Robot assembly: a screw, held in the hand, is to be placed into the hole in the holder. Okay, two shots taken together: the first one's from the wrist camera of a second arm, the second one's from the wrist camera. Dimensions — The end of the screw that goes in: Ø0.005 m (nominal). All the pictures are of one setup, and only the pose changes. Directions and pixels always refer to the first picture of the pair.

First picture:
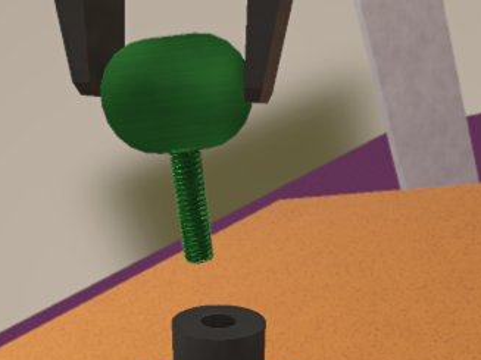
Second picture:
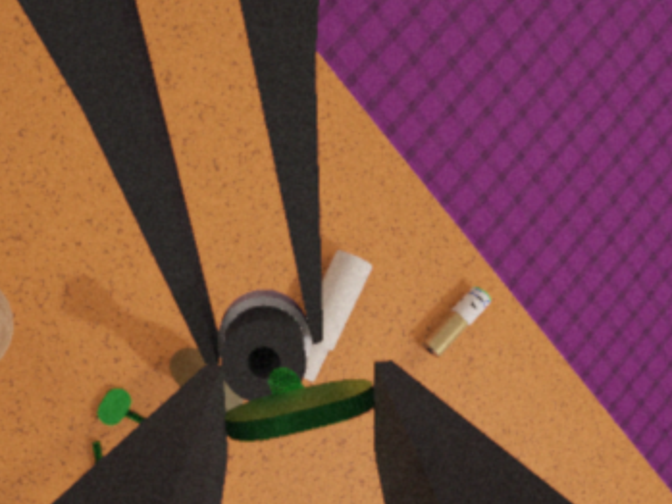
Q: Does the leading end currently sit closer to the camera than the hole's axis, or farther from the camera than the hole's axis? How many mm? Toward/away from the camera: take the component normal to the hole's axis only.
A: farther, 1 mm

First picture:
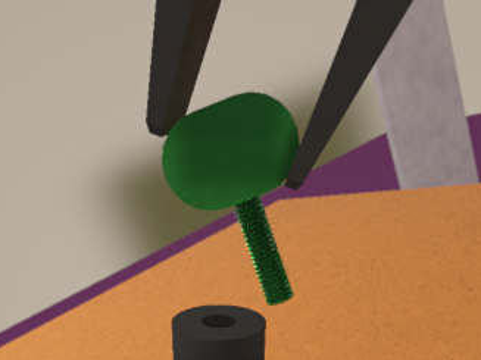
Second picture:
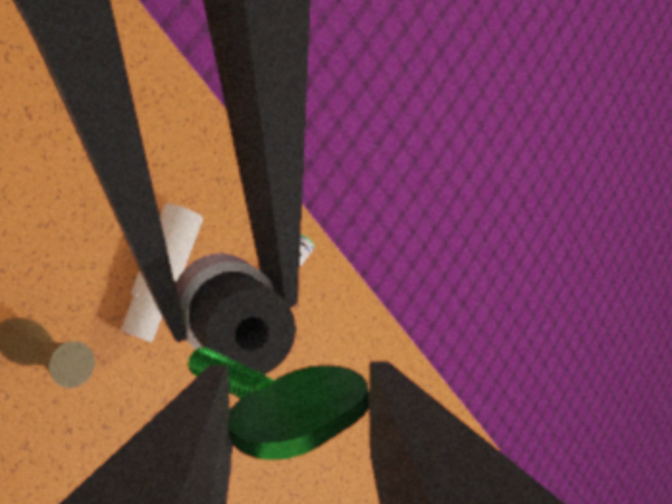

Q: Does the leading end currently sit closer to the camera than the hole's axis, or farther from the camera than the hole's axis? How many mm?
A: farther, 1 mm

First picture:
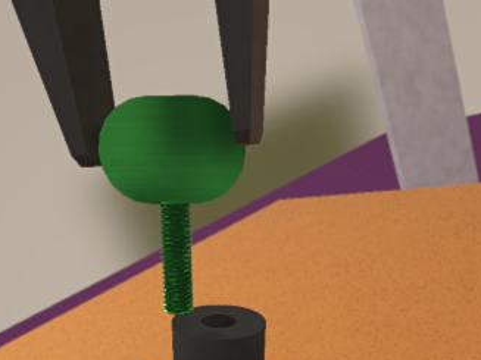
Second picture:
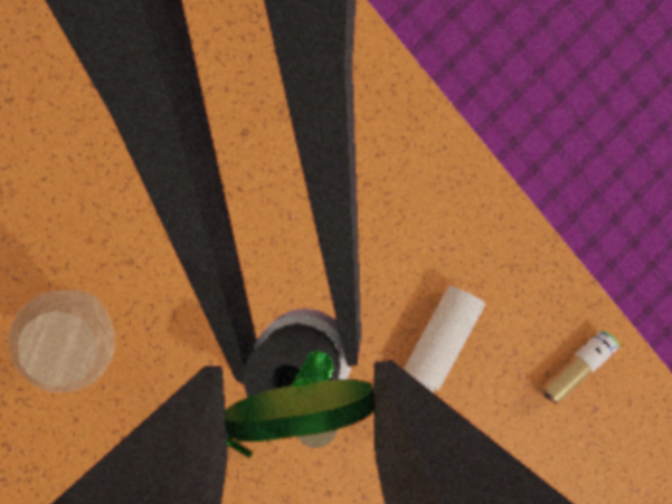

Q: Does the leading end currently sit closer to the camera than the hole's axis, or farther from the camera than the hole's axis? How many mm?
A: closer, 2 mm

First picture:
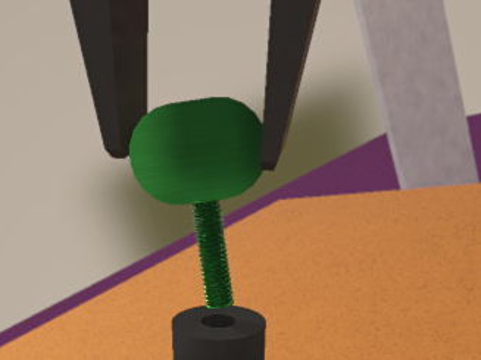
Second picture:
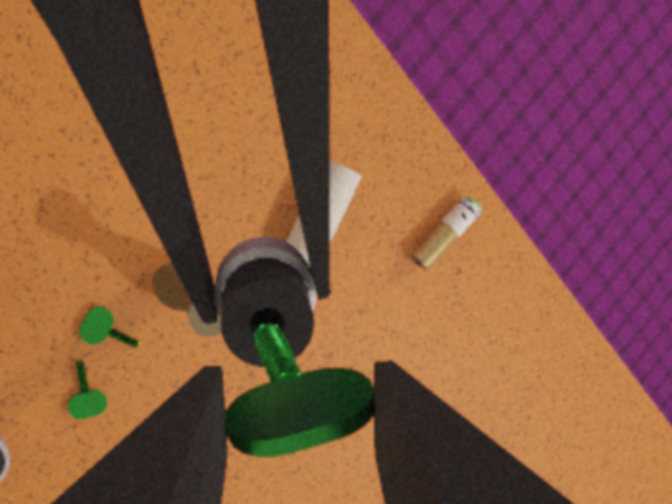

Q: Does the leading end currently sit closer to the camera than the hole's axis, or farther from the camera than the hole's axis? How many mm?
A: farther, 1 mm
